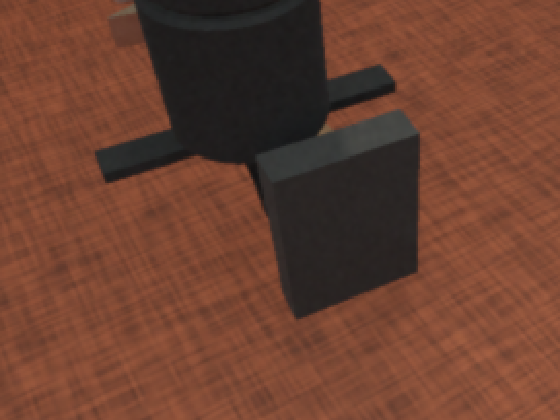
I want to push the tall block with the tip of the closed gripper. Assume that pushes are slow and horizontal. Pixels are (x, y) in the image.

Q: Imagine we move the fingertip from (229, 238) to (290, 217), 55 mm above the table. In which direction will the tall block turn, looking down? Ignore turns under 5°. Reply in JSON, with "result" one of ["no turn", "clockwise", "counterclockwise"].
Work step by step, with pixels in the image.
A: In the image, it goes mostly right.
The center of mass is at (345, 220). Projected to the push's height, it's at (343, 197).
The push's line passes through the center of mass.
Pushing right, through the center of mass, slides it with almost no turn.
Answer: {"result": "no turn"}
